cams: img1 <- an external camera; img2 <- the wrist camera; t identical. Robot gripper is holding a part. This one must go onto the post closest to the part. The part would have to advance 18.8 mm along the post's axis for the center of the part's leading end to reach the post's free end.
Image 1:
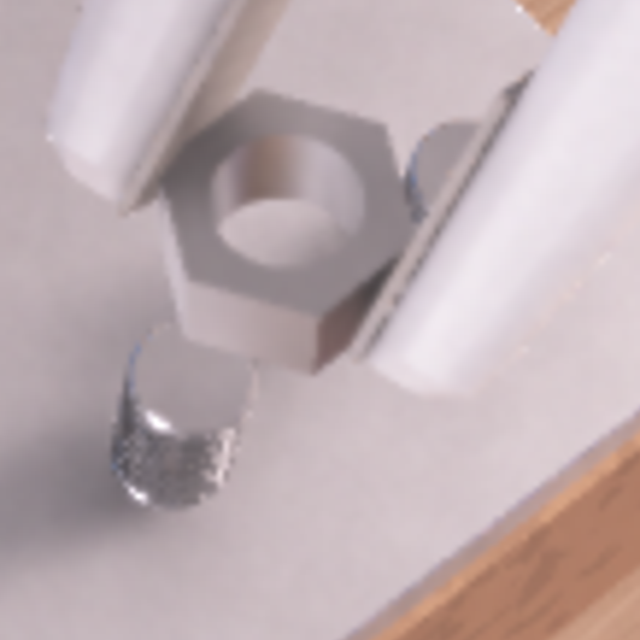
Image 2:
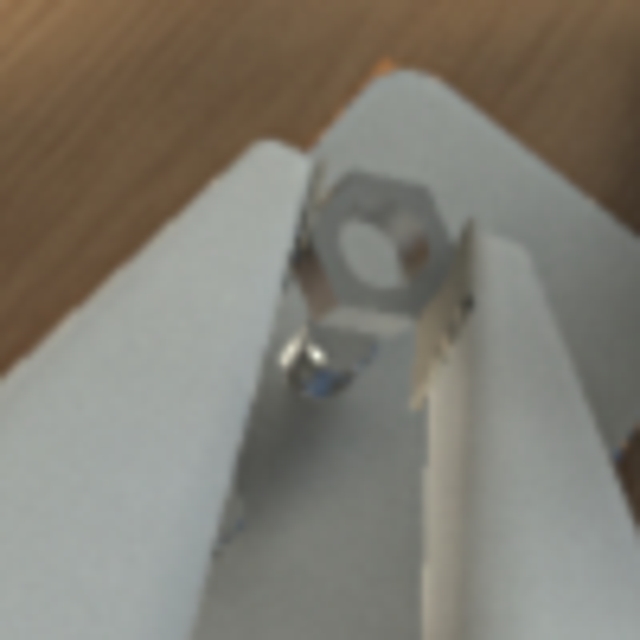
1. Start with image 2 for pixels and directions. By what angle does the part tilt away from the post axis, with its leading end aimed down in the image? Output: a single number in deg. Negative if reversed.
-2
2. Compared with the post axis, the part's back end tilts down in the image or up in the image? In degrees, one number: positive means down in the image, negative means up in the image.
2
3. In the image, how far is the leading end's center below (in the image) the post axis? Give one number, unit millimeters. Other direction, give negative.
0
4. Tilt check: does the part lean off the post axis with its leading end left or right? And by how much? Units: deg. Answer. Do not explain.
Left, 6°
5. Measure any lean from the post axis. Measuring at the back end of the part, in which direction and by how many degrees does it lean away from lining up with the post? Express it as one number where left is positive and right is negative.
-6°
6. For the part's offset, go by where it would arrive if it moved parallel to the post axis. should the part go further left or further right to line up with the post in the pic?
further right
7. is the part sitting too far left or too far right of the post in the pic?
too far left
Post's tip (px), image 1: [192, 376]
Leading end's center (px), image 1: [282, 263]
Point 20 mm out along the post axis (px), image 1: [232, 229]
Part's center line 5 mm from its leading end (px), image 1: [285, 217]
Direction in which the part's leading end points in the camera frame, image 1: [0.03, 0.57, 0.82]
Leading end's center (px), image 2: [357, 265]
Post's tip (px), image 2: [343, 333]
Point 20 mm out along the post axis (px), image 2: [394, 269]
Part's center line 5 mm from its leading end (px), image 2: [377, 249]
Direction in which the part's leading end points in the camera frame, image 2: [-0.42, 0.31, 0.85]
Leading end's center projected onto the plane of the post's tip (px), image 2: [312, 326]
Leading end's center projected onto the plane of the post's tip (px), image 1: [241, 399]
